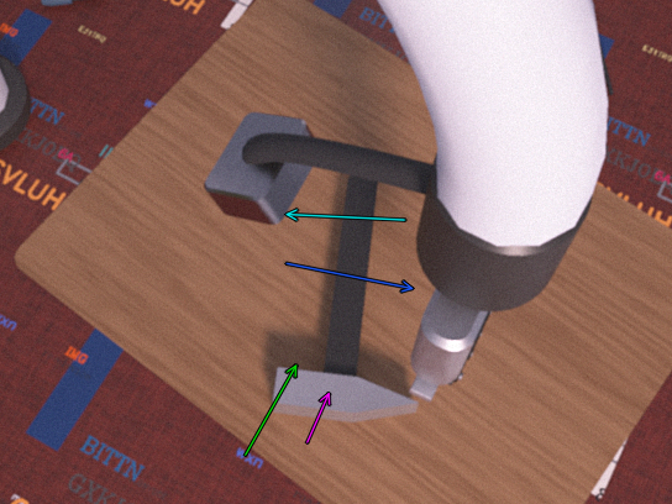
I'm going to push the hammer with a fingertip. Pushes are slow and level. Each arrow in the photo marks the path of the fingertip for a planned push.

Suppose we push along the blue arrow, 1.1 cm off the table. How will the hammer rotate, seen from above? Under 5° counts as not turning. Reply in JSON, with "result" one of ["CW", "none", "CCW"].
{"result": "CW"}
